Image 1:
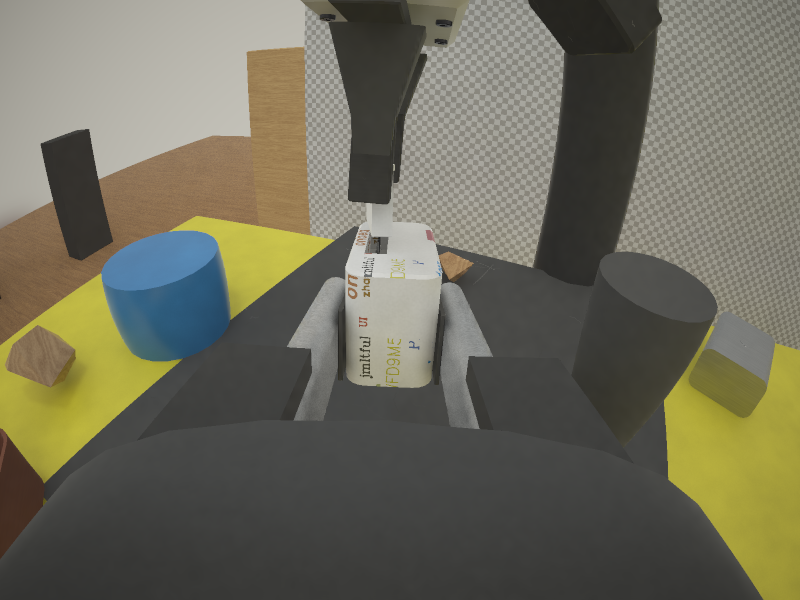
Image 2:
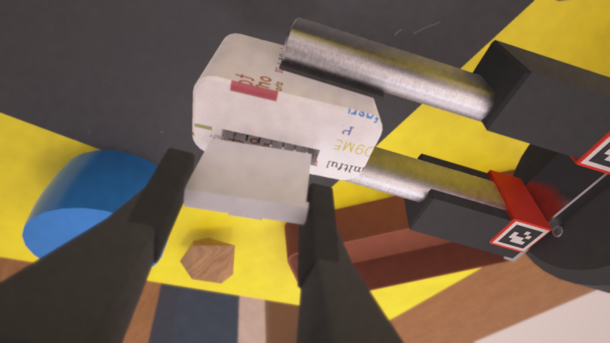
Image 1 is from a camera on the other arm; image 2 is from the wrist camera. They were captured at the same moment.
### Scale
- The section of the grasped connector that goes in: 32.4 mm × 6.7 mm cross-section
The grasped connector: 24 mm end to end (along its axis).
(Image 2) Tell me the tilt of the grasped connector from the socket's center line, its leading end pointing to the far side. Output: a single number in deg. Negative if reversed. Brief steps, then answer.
Leading end at (261, 153)
20 mm back along its center line: (247, 197)
If it were straight, that would be at (253, 197)
The difference has a component of 1.1 px to the far side
At about 2.45 px/mm, that's 1.1 / 2.45 = 0.4 mm
Its rear end leans asin(0.4 / 20) = 1° that way, so its leading end points to the near side
Final answer: -1

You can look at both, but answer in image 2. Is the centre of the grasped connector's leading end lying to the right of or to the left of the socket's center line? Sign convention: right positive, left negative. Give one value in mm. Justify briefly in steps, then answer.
Leading end at (261, 153), socket at (270, 148)
Gap along the axis ≈ 3.5 mm
Pushed straight in, it lands at (262, 147)
Its miss has a component of 7.6 px left
Scale that way ≈ 2.99 px/mm
Offset = 7.6 / 2.99 = 2.5 mm
Final answer: -2.5

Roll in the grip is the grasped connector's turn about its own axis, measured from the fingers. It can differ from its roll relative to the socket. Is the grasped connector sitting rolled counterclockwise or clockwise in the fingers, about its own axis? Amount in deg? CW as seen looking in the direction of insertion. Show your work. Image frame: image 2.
Across its leading end, its midline runs from (212, 146) to (310, 161)
Square in the fingers, that would run from (212, 138) to (308, 168)
So it's rolled about 11° counterclockwise
Final answer: 11° counterclockwise

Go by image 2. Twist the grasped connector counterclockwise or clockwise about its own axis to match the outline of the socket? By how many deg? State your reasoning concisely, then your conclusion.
Across its leading end, its midline runs from (212, 146) to (310, 161)
Matched to the socket, that would run from (212, 141) to (309, 165)
So it's rolled about 7° counterclockwise
Final answer: 7° clockwise

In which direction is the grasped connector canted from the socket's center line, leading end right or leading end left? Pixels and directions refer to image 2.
right
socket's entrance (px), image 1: (378, 238)
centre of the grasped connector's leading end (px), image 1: (378, 227)
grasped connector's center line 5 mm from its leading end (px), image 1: (378, 213)
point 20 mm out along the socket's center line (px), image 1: (380, 183)
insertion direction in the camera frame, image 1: [-0.05, 0.90, 0.43]
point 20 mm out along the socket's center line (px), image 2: (263, 189)
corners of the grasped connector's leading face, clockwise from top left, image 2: (211, 137), (311, 153), (309, 168), (213, 154)
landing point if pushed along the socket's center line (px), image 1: (377, 236)

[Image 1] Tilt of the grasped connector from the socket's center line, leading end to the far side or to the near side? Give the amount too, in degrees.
4° to the near side
